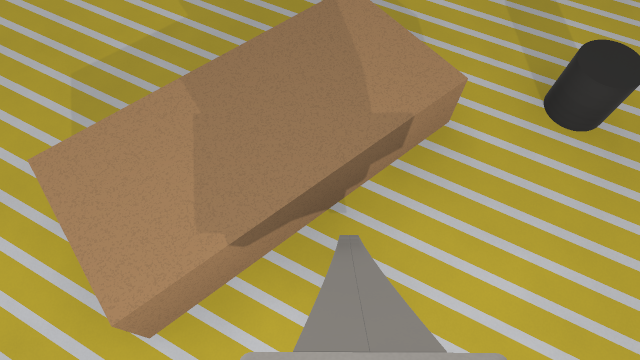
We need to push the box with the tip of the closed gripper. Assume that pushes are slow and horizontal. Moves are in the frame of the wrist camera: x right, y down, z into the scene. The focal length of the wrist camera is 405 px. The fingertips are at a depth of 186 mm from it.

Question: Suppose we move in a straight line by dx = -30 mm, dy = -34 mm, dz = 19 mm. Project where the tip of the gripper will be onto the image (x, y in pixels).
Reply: [287, 168]

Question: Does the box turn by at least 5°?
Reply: No

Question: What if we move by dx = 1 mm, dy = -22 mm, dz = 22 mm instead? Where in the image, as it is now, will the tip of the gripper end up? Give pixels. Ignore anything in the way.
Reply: [347, 192]

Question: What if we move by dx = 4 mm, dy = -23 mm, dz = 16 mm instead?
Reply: [355, 189]

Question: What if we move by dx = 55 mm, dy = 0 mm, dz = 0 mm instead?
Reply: [469, 241]
